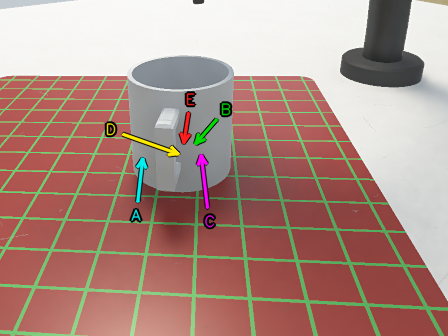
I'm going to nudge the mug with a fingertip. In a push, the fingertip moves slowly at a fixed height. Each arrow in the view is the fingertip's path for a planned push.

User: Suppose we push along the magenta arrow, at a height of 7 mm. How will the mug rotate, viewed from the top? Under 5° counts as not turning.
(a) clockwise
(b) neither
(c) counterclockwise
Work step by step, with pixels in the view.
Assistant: The push goes from [207, 207] to [201, 155].
In the view, it goes mostly up.
The center of mass is at [179, 130]. Projected to the push's height, it's at [180, 160].
The push's line passes right of the center of mass.
Pushing up, right of the center of mass, turns it counterclockwise.
Answer: c
